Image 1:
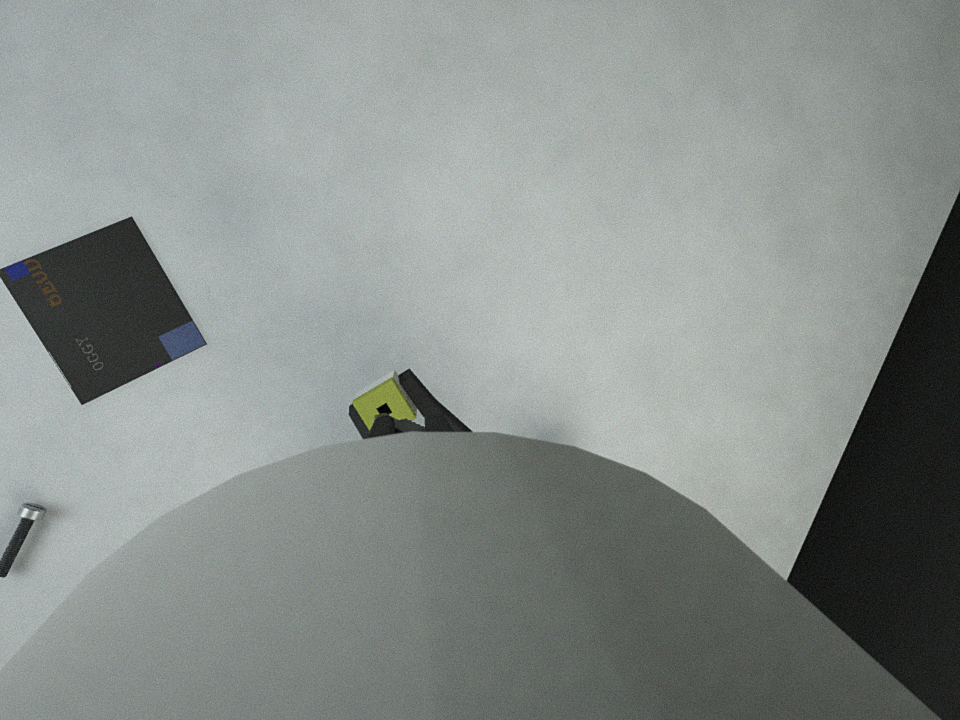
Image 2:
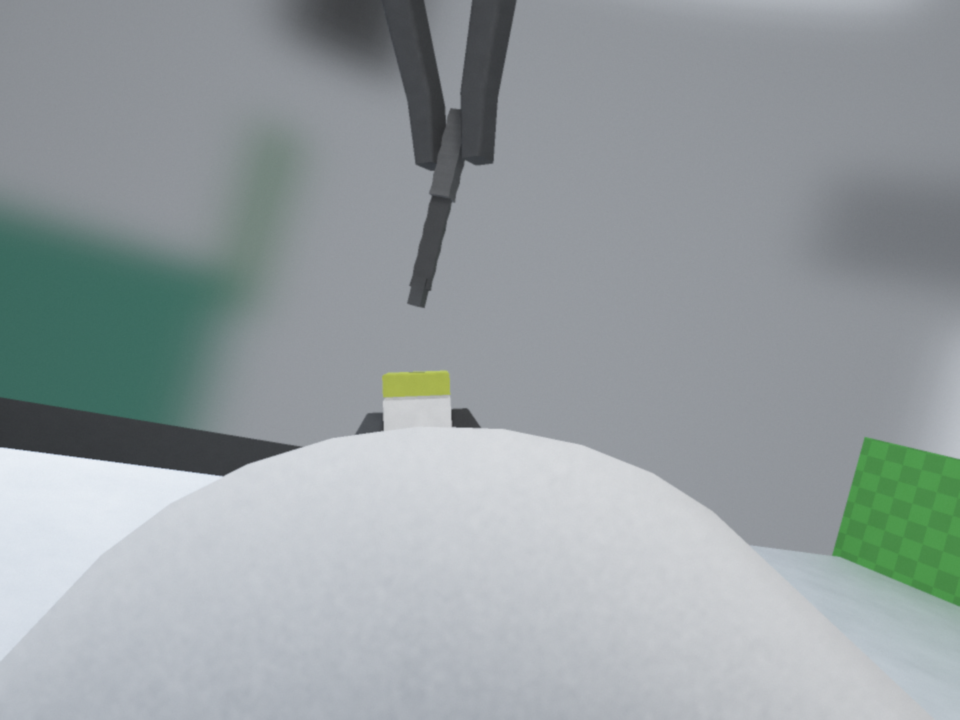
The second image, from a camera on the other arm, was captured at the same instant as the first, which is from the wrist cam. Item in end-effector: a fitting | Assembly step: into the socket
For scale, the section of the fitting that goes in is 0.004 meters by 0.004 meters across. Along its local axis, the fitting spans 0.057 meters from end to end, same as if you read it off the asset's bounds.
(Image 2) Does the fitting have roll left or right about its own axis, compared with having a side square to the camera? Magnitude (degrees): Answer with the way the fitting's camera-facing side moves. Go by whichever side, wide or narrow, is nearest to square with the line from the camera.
Can't tell exactly from this view: somewhere between 32° left and 2° right. A closer look or another angle would help.
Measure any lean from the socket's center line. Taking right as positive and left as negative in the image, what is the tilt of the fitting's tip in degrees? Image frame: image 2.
-16°
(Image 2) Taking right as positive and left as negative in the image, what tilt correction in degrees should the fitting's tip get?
16°
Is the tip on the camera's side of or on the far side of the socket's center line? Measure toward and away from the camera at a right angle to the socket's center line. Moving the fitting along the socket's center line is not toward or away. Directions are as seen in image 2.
Far side
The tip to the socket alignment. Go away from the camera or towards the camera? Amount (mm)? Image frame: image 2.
Towards, 0.9 mm
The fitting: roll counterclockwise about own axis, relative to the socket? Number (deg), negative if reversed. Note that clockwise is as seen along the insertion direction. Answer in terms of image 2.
-21
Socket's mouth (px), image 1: x=384, y=410
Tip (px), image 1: x=380, y=419
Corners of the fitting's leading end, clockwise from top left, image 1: x=374, y=415, x=385, y=412, x=387, y=423, x=376, y=426
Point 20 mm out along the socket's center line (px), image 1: x=380, y=422
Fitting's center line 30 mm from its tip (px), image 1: x=397, y=428
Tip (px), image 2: x=415, y=306
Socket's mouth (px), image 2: x=416, y=372
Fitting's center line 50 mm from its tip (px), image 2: x=456, y=137
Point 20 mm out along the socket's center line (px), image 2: x=414, y=302
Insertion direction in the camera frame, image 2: [0.03, 1.00, 0.01]
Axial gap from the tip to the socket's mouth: 19.1 mm
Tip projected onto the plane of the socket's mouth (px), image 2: x=418, y=372
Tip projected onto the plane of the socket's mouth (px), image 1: x=383, y=408
